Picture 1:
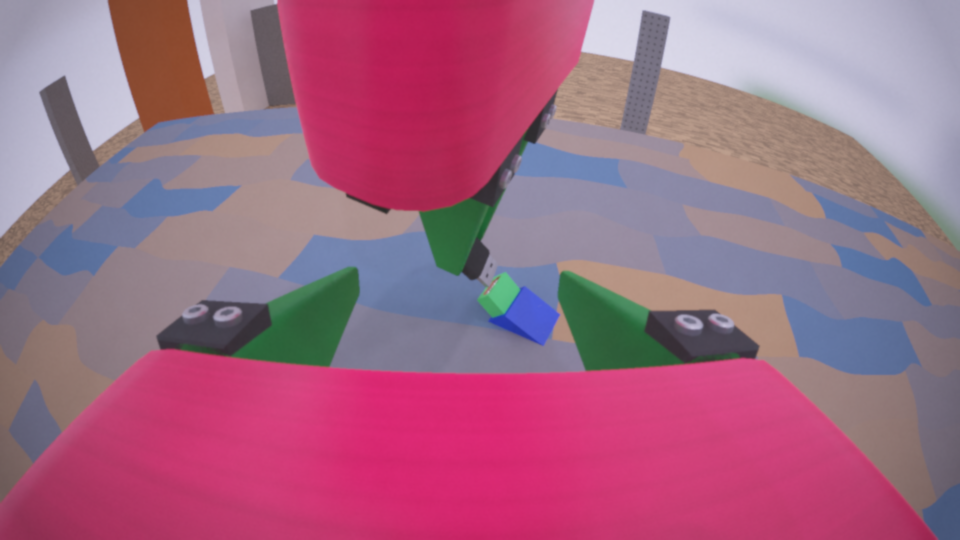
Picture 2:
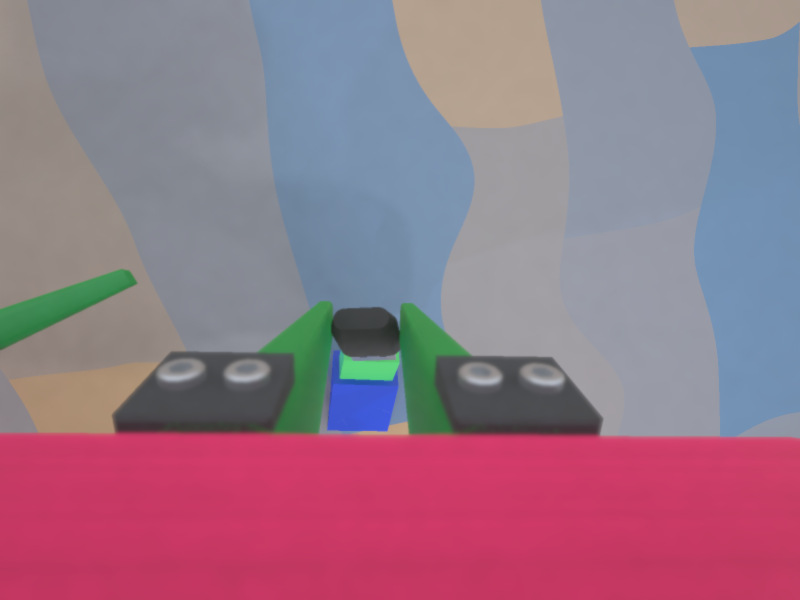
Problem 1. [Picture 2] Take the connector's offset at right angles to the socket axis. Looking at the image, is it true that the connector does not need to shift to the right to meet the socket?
Yes

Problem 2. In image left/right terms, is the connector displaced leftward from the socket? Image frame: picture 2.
No

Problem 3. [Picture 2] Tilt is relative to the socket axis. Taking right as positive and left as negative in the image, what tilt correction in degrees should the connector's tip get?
-12°

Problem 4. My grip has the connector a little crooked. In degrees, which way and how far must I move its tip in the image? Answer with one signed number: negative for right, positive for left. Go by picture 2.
12°

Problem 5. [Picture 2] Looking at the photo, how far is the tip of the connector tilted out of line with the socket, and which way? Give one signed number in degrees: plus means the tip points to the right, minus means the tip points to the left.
12°

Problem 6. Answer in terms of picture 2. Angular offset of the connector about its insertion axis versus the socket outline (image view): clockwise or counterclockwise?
clockwise

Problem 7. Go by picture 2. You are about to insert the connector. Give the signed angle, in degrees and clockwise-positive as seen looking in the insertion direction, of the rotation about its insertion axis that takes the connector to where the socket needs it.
-3°

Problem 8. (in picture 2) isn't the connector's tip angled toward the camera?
no

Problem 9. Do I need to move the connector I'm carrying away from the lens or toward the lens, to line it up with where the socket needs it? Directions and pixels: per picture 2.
I need to move it away from the lens.

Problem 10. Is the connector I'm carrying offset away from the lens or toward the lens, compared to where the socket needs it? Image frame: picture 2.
It's offset toward the lens.

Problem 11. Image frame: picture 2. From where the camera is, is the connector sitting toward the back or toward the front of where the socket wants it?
front
